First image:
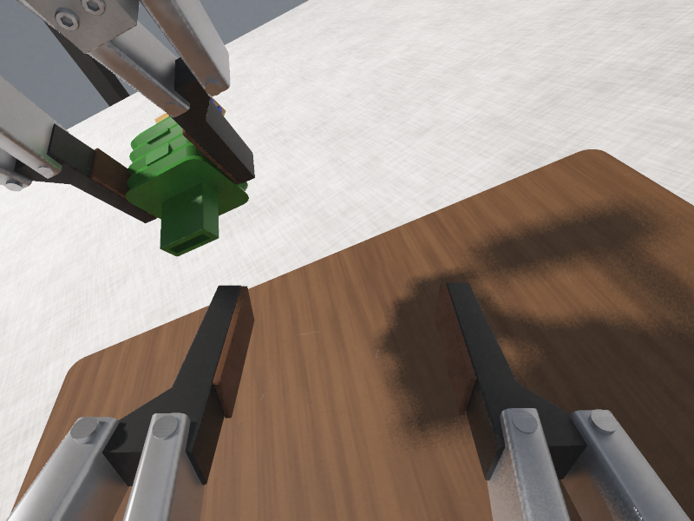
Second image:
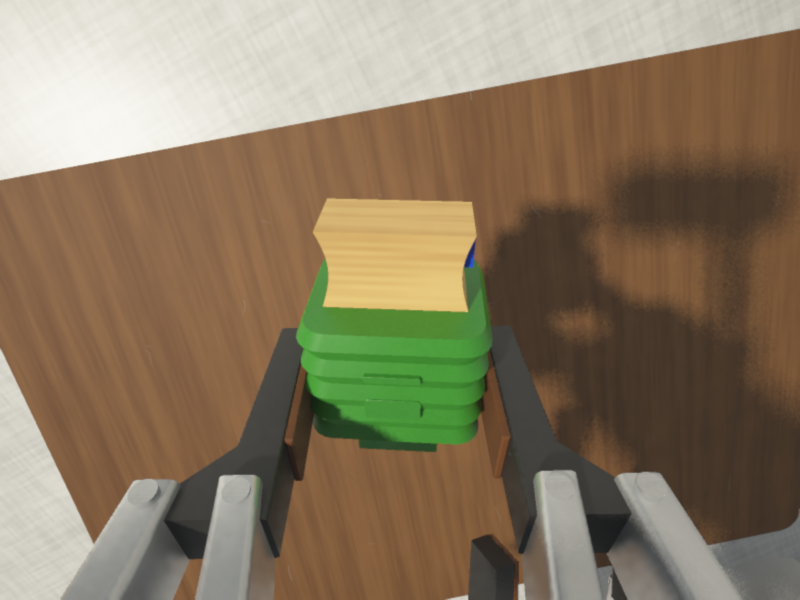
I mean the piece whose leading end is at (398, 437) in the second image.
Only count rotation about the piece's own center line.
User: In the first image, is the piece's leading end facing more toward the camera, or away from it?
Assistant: toward

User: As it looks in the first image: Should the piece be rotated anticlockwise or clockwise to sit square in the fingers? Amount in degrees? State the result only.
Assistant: 4.3 deg clockwise
